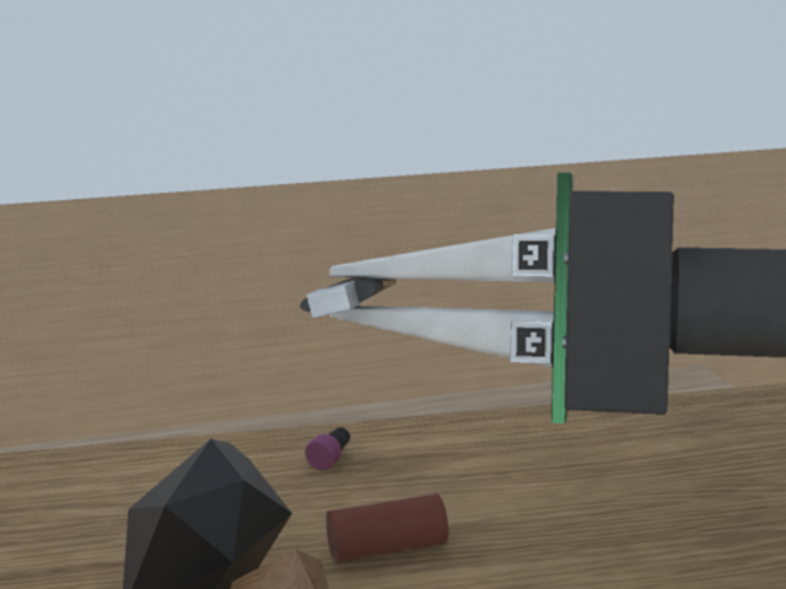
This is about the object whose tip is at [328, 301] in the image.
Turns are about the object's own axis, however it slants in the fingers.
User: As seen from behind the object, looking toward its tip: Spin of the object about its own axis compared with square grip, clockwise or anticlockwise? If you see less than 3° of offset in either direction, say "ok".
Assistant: clockwise
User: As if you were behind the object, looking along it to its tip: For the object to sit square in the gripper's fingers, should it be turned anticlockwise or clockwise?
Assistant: anticlockwise
